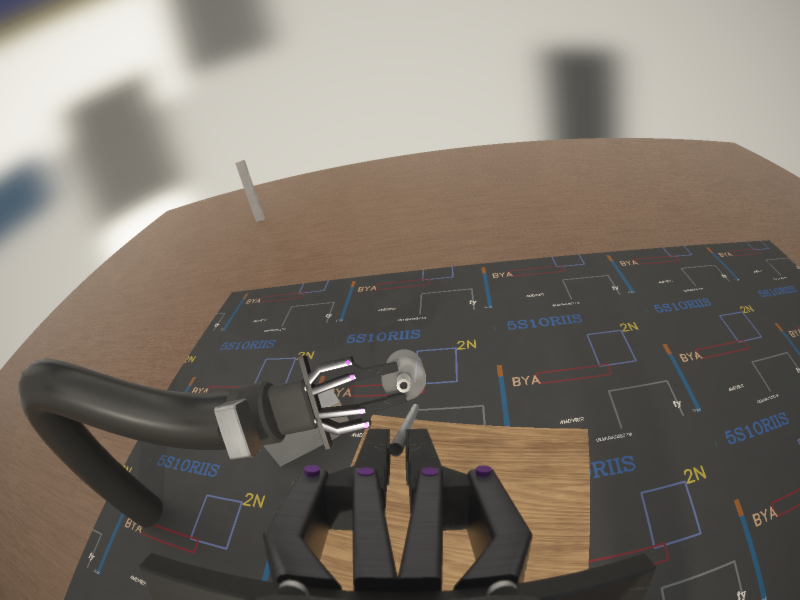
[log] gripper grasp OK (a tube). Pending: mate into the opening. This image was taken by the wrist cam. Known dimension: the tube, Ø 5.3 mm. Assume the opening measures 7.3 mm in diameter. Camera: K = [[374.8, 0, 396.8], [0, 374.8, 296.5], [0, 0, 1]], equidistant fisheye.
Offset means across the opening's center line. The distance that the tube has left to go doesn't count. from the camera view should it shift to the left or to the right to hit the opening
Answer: to the left

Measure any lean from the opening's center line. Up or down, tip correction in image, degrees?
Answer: Up 9°

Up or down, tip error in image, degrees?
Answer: Down 9°

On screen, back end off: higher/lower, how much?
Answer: Higher, 9°

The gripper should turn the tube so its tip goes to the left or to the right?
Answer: So the tip goes to the left.

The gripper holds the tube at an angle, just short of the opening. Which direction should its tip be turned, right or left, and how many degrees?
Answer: Left, 4 degrees

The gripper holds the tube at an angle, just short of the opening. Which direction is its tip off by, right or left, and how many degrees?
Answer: Right, 4 degrees

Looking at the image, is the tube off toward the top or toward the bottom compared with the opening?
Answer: It's off toward the bottom of the image.
